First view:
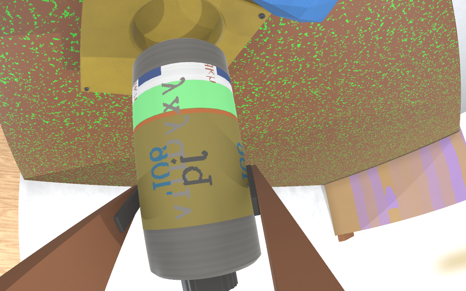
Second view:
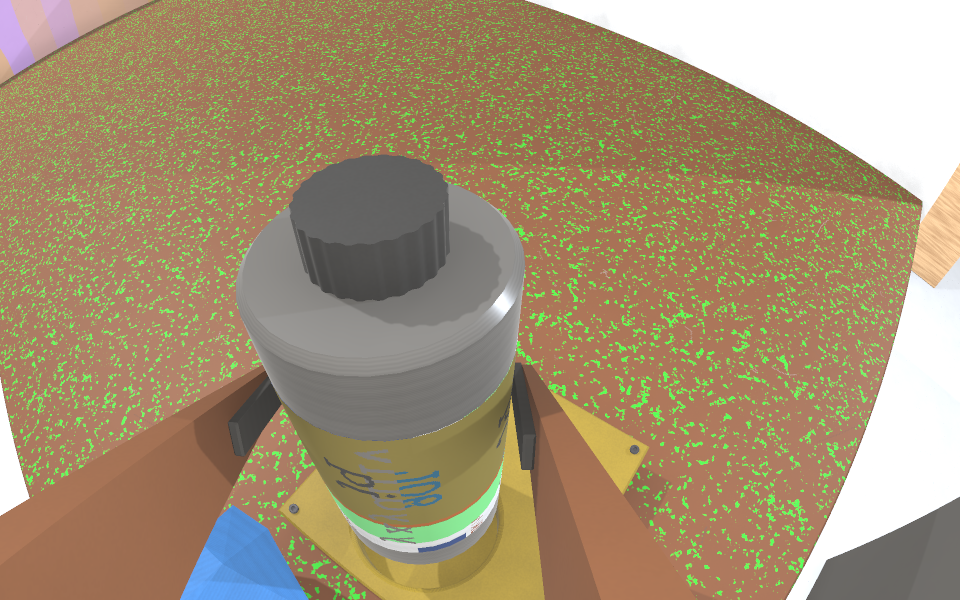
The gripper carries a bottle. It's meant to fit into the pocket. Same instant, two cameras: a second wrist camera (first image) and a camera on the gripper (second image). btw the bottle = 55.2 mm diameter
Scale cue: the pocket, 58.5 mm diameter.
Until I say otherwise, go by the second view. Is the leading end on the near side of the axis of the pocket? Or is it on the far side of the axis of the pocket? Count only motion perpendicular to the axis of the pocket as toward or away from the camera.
Far side
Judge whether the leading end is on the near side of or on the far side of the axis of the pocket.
Far side
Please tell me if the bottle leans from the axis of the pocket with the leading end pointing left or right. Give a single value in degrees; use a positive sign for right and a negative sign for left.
-2
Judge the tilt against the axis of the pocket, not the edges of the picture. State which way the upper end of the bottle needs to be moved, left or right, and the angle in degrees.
Left, 2 degrees
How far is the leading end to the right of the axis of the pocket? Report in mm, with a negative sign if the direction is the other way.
+1.1
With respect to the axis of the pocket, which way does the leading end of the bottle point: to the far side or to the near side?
Near side
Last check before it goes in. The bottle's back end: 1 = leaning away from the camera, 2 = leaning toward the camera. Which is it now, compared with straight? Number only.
1
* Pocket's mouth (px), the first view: x=177, y=33
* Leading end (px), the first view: x=179, y=65
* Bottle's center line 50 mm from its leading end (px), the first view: x=188, y=147
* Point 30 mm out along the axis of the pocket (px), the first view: x=179, y=68
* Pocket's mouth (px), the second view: x=425, y=516
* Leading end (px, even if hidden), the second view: x=420, y=492
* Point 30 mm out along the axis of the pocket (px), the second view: x=418, y=495
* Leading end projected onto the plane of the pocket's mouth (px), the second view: x=426, y=510
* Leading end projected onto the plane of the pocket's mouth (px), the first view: x=178, y=36
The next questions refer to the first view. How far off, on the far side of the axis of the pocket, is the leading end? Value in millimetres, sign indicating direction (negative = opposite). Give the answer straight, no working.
+2.6
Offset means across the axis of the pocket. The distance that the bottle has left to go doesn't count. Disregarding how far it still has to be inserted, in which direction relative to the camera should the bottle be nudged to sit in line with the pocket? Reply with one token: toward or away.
toward
